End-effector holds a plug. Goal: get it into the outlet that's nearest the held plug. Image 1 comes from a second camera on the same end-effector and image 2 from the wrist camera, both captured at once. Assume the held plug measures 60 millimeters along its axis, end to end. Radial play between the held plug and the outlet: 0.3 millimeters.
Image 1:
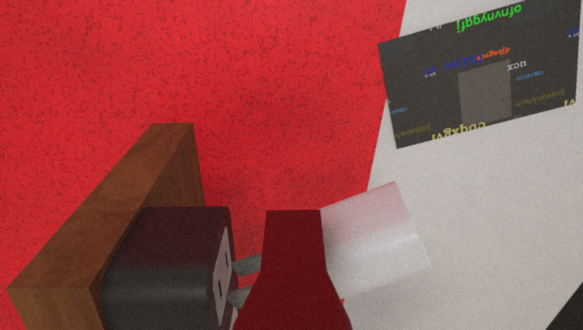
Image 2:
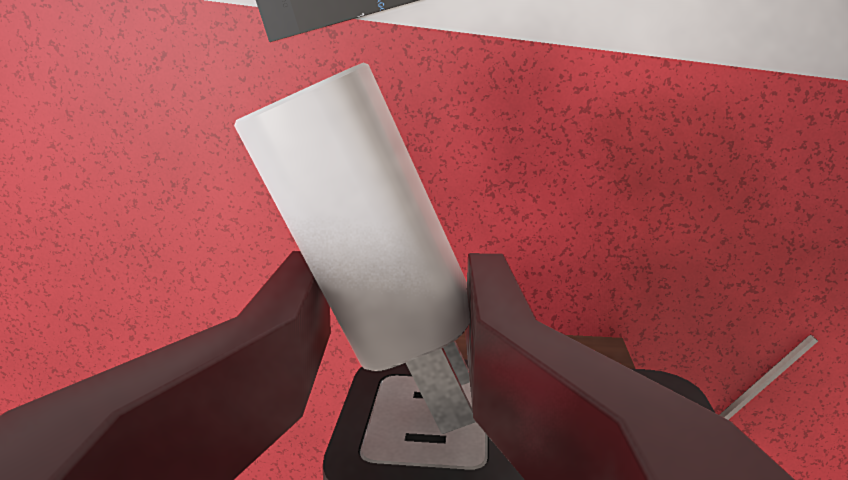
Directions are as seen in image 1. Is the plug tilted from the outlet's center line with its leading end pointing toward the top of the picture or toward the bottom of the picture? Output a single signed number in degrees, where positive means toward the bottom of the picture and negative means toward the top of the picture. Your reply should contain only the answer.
16

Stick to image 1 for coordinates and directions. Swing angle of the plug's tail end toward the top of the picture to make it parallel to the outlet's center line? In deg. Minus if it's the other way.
-16

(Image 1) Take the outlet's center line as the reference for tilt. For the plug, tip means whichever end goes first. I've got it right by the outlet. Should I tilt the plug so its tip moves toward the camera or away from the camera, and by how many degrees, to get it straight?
Tip toward the camera, 18°

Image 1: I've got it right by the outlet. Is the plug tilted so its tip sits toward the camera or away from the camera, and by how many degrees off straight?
Tip away from the camera, 18°

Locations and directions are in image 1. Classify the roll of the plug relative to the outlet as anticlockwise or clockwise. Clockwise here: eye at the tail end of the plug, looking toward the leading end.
Anticlockwise

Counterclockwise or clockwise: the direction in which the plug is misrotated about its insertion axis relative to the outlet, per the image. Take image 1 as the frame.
counterclockwise

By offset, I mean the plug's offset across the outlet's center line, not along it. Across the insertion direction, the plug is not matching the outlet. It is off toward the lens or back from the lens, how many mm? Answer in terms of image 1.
Back from the lens, 3.9 mm.

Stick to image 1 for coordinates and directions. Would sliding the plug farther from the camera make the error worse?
Yes
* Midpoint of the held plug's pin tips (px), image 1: (232, 285)
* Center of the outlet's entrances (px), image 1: (223, 273)
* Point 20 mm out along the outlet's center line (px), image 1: (286, 273)
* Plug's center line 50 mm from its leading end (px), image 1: (380, 234)
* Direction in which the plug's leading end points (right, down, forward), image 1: [-0.90, 0.37, 0.22]
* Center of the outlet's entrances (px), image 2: (428, 416)
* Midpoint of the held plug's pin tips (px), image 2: (458, 405)
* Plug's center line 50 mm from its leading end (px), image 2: (333, 149)
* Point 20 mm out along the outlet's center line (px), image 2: (430, 314)
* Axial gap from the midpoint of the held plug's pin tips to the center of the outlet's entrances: 2.4 mm
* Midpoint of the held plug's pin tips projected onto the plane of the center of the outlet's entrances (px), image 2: (458, 416)
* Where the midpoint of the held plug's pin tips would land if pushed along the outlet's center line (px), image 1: (225, 285)

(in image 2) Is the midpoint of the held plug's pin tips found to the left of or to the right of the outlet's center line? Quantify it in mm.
Right, 5.2 mm

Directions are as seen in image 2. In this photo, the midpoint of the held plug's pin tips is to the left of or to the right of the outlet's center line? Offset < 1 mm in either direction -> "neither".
Right
